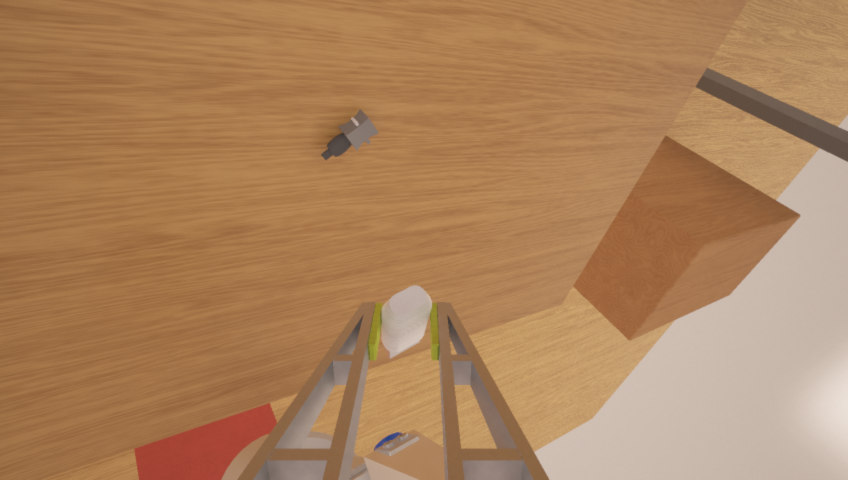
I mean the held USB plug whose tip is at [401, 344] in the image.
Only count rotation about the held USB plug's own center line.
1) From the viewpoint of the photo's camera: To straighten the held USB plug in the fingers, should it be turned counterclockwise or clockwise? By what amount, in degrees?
Clockwise, 31°
